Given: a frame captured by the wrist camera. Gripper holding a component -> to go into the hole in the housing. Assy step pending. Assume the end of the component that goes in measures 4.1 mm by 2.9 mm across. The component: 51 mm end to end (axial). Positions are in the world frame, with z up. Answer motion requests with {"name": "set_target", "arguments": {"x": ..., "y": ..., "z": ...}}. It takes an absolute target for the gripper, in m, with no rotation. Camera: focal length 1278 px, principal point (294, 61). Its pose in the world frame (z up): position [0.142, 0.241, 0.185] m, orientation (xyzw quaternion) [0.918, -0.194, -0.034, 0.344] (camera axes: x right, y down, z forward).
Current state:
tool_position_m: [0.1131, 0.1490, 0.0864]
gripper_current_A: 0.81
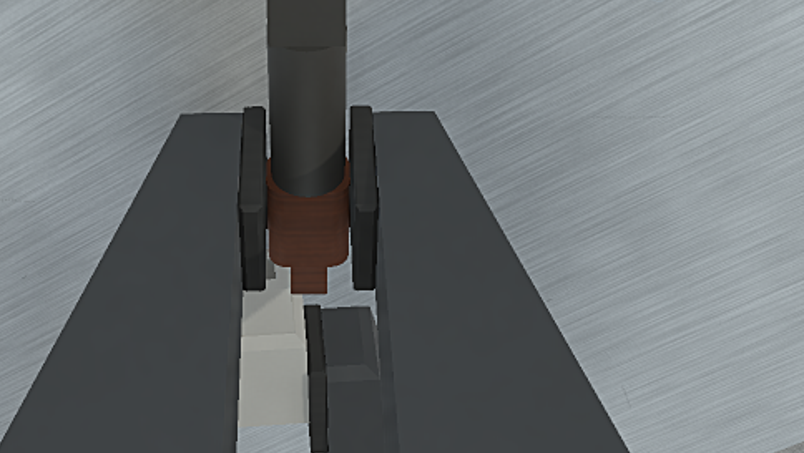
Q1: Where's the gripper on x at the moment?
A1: 0.1131 m
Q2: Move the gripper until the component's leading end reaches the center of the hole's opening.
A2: {"name": "set_target", "arguments": {"x": 0.1064, "y": 0.1480, "z": 0.0807}}
